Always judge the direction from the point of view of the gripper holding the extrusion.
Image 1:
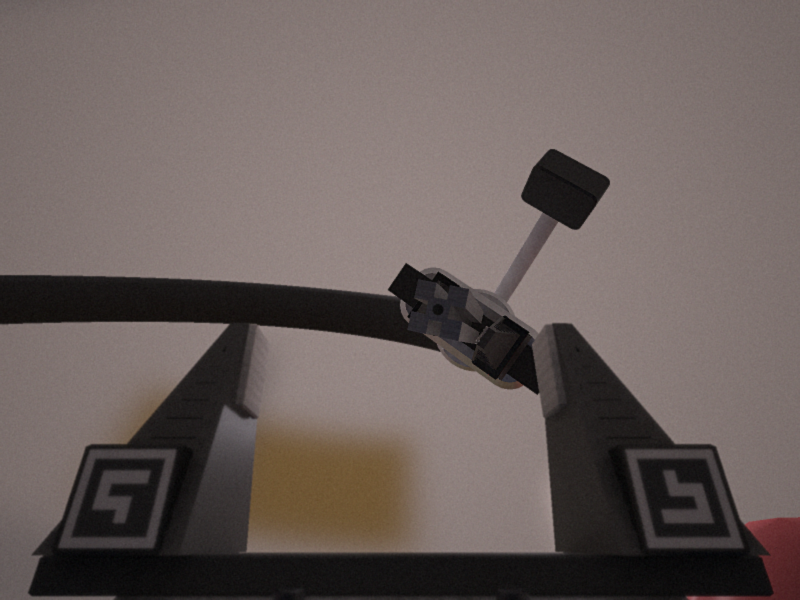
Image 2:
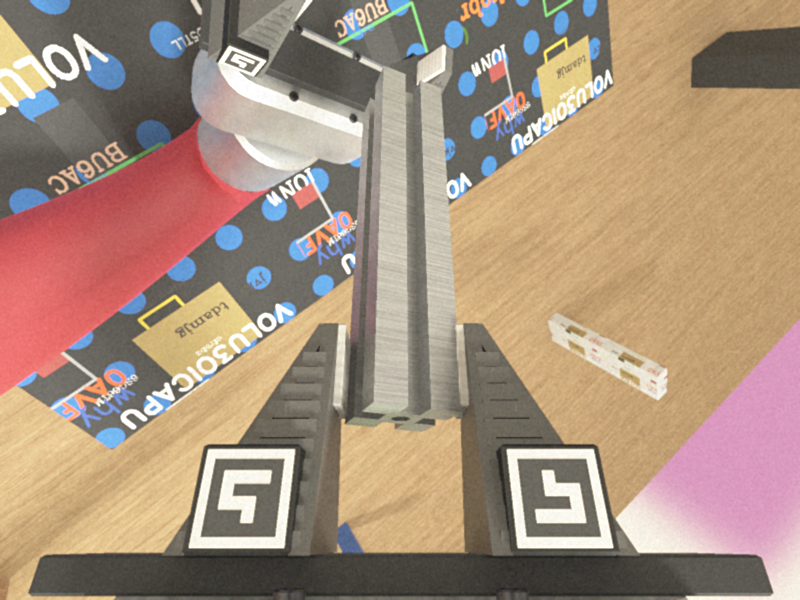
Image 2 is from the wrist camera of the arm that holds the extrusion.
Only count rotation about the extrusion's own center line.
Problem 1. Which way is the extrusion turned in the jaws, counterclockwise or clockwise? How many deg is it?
clockwise, 22.9°
